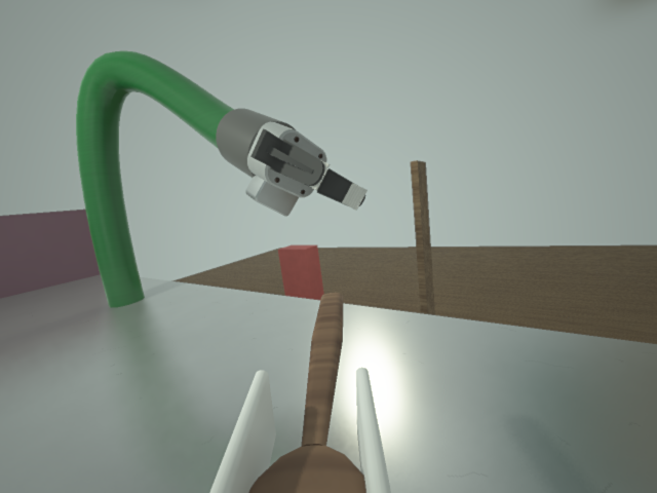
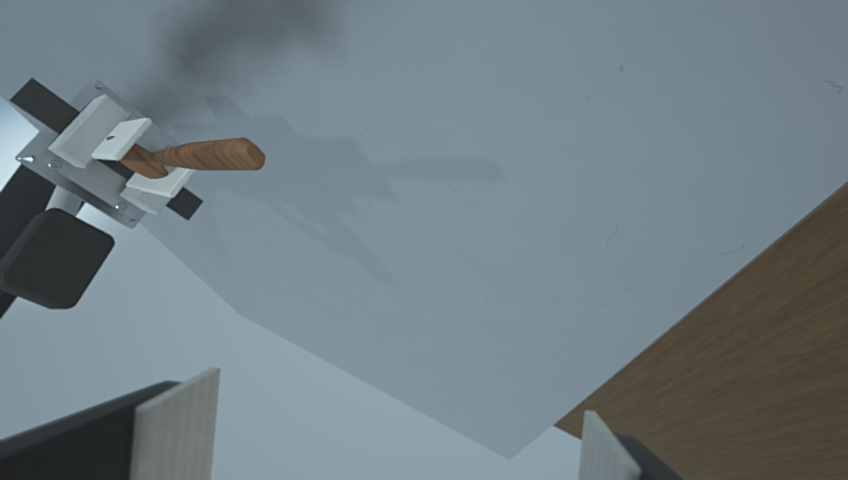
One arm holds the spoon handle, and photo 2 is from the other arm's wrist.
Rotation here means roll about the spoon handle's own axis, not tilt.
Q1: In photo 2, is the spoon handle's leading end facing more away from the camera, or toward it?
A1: toward
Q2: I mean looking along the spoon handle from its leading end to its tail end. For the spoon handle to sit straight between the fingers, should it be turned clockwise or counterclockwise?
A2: counterclockwise
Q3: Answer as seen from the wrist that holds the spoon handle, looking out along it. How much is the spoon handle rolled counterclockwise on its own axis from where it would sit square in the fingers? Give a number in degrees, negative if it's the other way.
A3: 4
